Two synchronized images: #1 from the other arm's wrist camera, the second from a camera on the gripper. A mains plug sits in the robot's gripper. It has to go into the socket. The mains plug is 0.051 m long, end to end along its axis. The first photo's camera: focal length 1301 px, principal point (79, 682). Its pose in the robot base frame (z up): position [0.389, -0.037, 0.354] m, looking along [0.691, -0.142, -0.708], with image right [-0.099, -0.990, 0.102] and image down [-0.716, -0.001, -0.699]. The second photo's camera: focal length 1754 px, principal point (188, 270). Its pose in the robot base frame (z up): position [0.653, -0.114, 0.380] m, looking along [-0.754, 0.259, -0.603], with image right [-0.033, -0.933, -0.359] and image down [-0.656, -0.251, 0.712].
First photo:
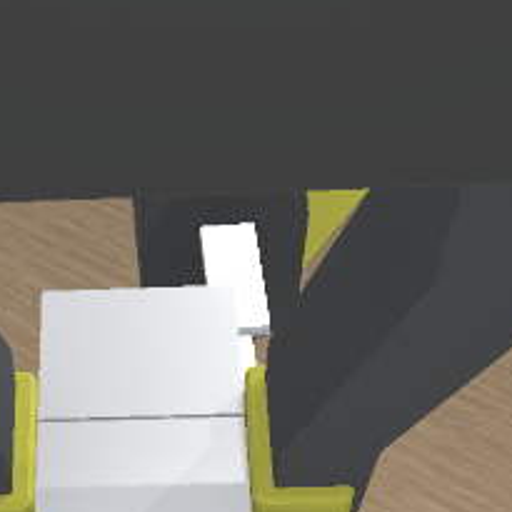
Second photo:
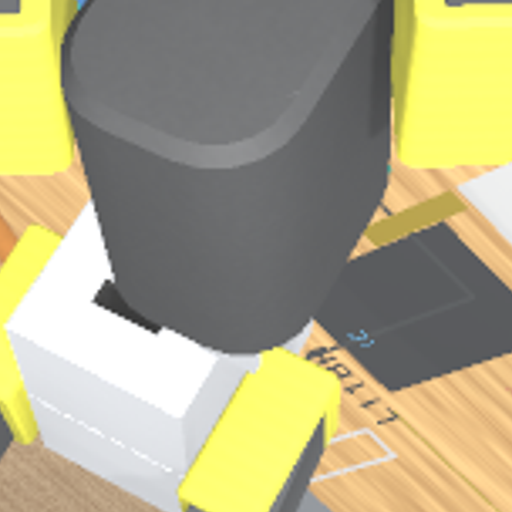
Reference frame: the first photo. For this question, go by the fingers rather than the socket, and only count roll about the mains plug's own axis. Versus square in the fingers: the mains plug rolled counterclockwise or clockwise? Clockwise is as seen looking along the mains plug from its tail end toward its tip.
Clockwise
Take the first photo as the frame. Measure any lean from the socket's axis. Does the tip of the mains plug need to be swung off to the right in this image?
No.
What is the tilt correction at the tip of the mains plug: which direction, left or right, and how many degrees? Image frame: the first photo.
Left, 3°
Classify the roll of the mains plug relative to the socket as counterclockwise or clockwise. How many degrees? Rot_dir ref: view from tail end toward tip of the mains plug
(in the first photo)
0°
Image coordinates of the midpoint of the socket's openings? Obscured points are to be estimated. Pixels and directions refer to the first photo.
(139, 379)
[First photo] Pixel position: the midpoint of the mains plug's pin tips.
(238, 374)
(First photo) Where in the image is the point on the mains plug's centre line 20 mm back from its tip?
(221, 255)
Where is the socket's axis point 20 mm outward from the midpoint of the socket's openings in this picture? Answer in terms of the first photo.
(137, 260)
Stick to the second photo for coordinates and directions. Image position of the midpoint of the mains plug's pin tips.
(261, 305)
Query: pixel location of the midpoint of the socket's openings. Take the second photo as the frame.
(163, 257)
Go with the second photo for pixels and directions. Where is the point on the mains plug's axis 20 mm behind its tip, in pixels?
(250, 206)
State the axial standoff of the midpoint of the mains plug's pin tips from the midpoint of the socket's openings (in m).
0.0003 m
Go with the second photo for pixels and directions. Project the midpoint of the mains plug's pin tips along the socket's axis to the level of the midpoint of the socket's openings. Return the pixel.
(261, 306)
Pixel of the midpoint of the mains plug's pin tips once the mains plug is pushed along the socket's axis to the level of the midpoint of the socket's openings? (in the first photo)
(238, 376)
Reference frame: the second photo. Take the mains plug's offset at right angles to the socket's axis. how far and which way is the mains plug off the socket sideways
9.5 mm right
